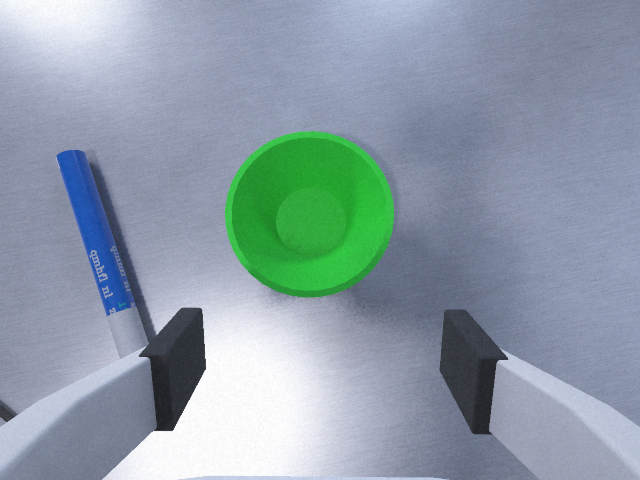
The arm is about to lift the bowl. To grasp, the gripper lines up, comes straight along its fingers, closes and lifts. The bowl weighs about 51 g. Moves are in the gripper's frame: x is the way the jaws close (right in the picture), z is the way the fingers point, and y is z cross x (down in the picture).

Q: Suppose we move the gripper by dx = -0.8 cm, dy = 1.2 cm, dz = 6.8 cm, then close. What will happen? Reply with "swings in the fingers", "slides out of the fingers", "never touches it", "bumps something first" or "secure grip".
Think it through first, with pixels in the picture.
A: Open fingertips: (227, 302) and (390, 303)
Their height above the table: 1.7 cm
Way in: clear.
The fingers overlap it by 1.4 cm from their tips.
They meet a corner or a slope.
That's too steep for friction to hold.
Answer: slides out of the fingers

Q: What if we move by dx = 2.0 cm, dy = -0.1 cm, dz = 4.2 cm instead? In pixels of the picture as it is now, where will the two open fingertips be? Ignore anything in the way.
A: (271, 296) and (458, 297)

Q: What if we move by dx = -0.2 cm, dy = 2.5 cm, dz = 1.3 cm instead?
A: (212, 377) and (424, 379)

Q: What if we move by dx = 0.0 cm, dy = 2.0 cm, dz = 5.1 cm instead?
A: (235, 329) and (410, 331)

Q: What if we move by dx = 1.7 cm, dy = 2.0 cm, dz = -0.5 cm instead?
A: (249, 395) and (487, 397)

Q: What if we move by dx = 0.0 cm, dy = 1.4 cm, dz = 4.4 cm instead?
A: (232, 324) and (414, 326)

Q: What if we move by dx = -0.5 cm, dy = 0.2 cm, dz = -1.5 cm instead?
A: (179, 363) and (439, 365)
